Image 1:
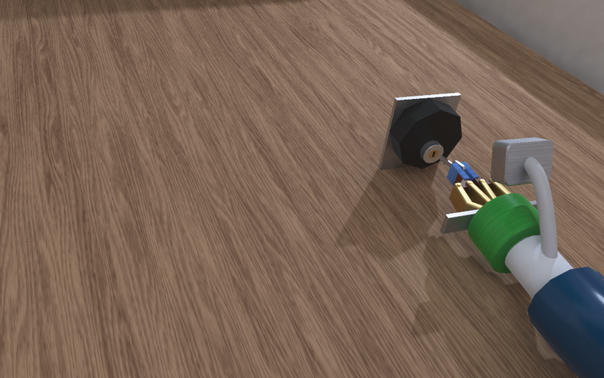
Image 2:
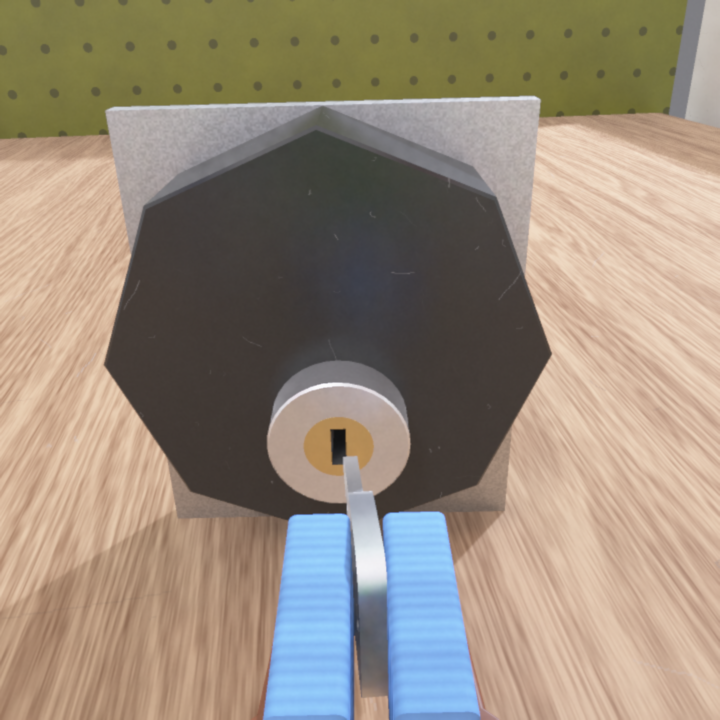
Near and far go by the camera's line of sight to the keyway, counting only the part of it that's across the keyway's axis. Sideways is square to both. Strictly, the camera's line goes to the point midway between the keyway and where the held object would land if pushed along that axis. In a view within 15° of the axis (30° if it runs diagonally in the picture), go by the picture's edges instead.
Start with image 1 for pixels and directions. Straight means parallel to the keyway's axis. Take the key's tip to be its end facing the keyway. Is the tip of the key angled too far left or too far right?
Too far left
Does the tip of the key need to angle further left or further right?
Further right
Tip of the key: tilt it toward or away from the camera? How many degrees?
Toward, 4°
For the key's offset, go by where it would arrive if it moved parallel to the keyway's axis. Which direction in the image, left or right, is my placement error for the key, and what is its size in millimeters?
Right, 3.3 mm
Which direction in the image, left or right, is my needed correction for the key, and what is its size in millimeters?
Left, 3.3 mm
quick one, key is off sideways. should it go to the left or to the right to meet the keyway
to the left
